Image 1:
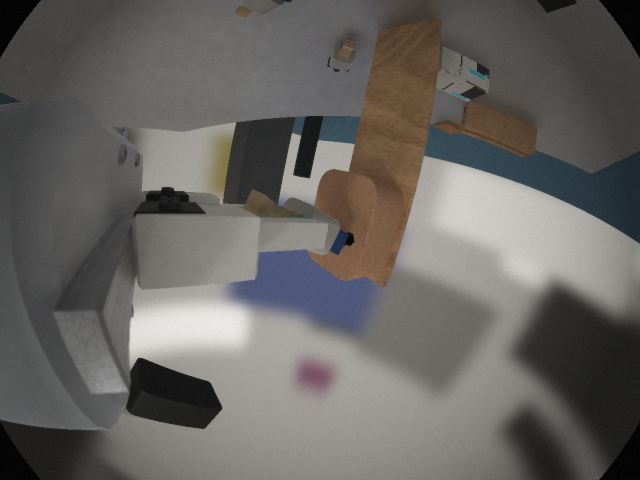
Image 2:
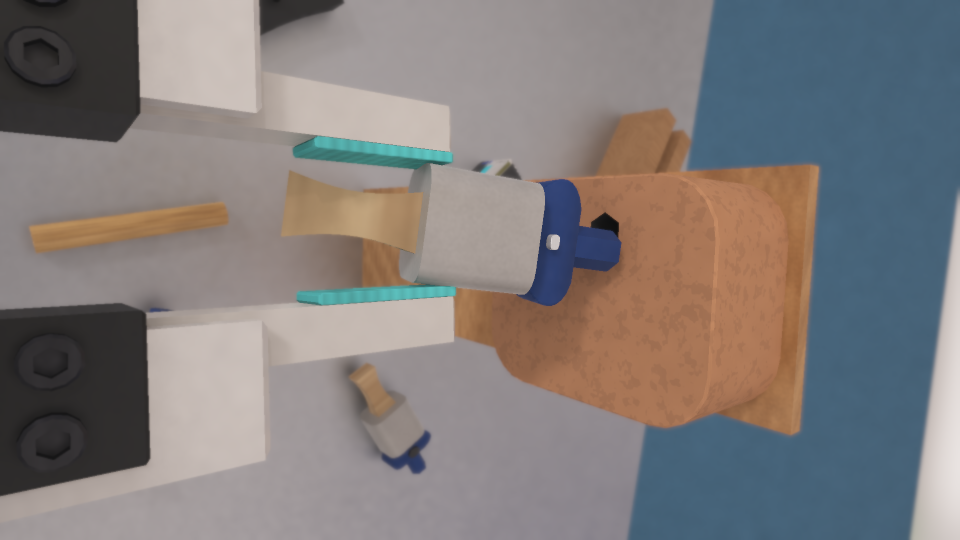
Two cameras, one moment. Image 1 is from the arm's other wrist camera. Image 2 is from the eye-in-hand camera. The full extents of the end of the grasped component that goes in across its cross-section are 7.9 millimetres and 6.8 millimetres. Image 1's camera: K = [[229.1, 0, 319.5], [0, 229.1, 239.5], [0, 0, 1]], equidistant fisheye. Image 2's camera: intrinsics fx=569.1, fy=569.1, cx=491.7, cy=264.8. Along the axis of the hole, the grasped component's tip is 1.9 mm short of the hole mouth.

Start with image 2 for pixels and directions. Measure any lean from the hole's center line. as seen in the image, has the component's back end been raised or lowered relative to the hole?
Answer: it's been raised.

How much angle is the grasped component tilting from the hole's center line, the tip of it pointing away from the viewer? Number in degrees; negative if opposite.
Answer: -19

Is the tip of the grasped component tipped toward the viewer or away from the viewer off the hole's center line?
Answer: Toward

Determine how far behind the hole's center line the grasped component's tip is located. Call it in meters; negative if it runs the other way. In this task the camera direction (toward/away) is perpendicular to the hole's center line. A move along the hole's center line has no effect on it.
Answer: -0.003

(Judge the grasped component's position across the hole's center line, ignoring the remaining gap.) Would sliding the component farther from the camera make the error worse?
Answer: No

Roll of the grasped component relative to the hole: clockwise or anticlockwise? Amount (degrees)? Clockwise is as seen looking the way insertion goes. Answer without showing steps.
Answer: 1° clockwise

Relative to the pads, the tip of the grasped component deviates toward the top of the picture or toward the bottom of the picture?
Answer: Down
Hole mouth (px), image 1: (349, 239)
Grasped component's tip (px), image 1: (340, 242)
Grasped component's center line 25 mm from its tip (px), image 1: (312, 229)
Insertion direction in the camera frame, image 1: [0.77, -0.02, 0.64]
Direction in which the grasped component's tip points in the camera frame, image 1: [0.58, 0.25, 0.77]
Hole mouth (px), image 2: (604, 232)
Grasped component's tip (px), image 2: (610, 251)
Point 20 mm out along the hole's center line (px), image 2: (530, 231)
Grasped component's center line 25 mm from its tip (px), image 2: (489, 233)
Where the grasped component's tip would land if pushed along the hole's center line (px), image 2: (616, 251)
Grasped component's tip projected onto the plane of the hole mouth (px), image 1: (343, 242)

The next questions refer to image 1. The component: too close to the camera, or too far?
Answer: Too far
